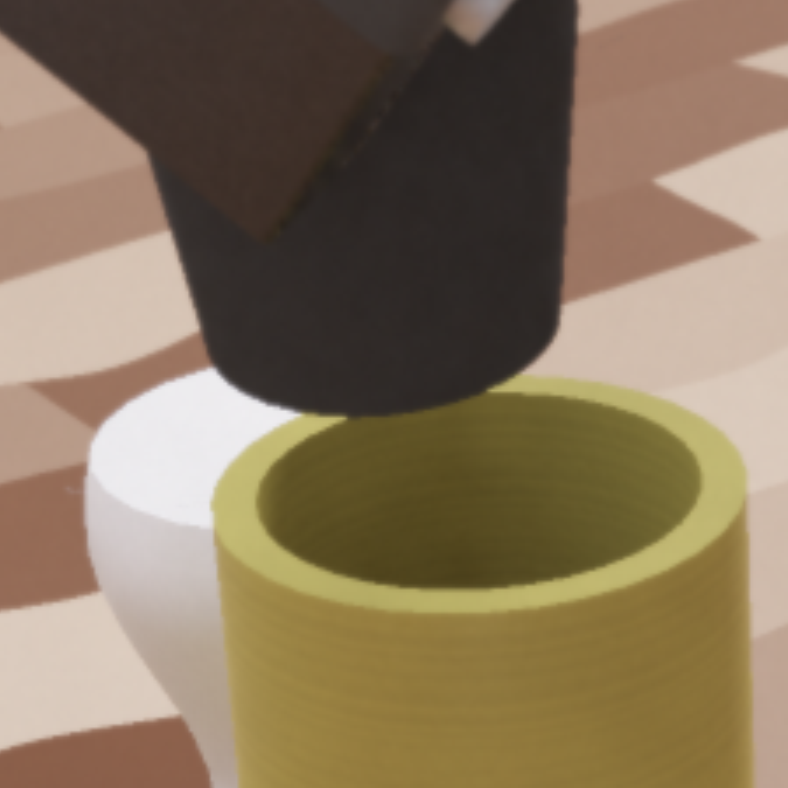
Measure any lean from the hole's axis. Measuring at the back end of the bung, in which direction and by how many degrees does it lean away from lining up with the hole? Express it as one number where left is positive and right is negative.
+2.1°

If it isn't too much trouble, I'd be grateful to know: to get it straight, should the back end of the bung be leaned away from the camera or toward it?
Away

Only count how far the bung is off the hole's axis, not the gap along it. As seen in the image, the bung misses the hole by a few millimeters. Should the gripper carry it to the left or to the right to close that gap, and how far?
To the right, 4.8 mm

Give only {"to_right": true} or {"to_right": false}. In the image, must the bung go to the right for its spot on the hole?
{"to_right": true}
